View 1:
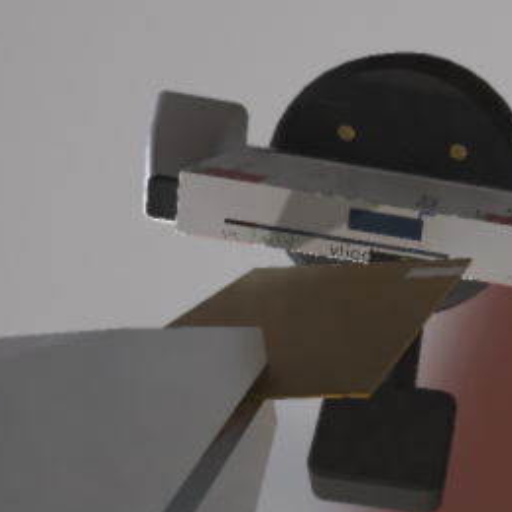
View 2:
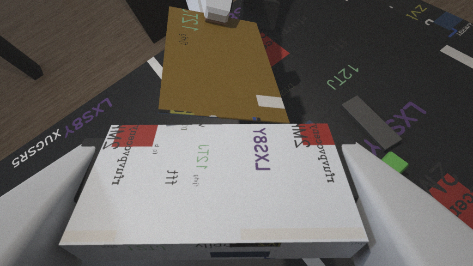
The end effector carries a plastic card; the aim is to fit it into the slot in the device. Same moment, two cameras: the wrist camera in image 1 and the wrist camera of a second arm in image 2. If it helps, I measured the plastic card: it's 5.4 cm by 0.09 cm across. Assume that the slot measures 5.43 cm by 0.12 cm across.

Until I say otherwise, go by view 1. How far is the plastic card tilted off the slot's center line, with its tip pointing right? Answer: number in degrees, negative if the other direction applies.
6.5
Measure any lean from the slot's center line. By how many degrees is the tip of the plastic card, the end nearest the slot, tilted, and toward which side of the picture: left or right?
6.5° to the right
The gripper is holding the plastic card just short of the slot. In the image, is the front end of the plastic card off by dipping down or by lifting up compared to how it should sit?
up
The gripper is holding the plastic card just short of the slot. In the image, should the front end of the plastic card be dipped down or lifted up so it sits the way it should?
down
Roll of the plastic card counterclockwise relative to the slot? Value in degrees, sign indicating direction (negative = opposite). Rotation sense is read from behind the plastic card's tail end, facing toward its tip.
13.8
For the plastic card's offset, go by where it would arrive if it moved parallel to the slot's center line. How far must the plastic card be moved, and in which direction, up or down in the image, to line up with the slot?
5.7 mm up
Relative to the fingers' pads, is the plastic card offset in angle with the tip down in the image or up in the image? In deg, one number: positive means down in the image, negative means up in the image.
-2.1
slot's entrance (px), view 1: [337, 238]
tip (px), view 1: [362, 264]
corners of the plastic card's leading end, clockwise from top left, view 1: [260, 267], [466, 257], [467, 261], [260, 271]
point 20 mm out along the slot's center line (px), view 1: [319, 256]
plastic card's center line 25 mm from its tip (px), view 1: [329, 293]
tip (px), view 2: [228, 118]
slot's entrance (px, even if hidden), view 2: [210, 132]
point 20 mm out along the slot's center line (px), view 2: [213, 99]
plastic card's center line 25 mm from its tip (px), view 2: [223, 78]
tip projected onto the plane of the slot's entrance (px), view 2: [228, 124]
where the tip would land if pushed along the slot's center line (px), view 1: [365, 261]
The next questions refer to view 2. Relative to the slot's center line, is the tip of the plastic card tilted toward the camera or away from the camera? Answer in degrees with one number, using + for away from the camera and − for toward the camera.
2.4
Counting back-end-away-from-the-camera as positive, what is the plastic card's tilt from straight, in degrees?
-2.4 degrees
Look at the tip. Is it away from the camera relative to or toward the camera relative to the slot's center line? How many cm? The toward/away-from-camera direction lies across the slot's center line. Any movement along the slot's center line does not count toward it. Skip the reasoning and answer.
toward, 0.51 cm
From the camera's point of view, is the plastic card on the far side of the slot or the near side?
The near side
